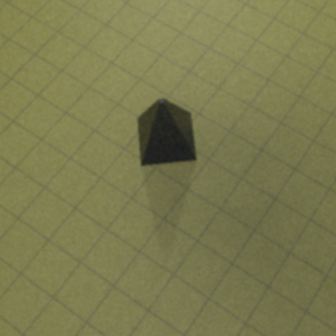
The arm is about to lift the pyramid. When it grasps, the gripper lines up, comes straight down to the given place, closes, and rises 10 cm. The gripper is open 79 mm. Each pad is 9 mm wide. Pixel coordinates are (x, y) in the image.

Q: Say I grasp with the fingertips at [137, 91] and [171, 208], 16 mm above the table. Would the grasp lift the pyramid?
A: Yes.
